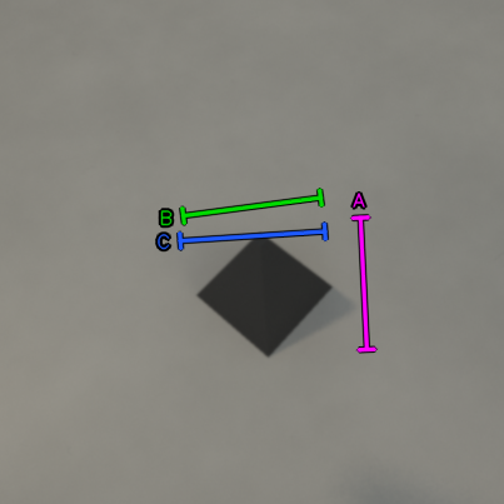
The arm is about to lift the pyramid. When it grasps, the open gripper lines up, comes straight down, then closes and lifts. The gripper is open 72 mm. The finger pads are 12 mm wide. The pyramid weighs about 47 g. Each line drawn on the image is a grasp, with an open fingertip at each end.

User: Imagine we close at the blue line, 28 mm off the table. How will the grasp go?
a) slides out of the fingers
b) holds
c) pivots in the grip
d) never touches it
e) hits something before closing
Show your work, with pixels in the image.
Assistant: Open fingertips: [180, 240] and [324, 231]
Way in: clear.
The fingers overlap it by 12 mm from their tips.
They meet a corner or a slope.
That's too steep for friction to hold.
Answer: a
